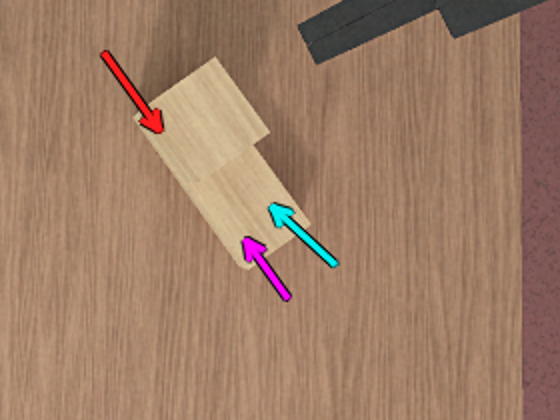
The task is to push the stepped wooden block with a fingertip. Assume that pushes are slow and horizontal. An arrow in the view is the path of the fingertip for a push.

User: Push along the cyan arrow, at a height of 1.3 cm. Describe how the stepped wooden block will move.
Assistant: It slides along with almost no turn.
